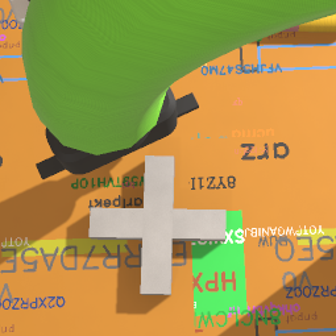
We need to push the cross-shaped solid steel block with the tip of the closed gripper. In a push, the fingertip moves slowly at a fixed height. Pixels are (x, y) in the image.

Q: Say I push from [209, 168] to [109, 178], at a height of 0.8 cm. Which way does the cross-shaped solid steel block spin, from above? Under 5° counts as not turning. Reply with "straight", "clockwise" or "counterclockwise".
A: counterclockwise

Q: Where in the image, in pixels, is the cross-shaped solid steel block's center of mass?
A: [158, 224]

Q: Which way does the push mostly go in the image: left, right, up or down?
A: left
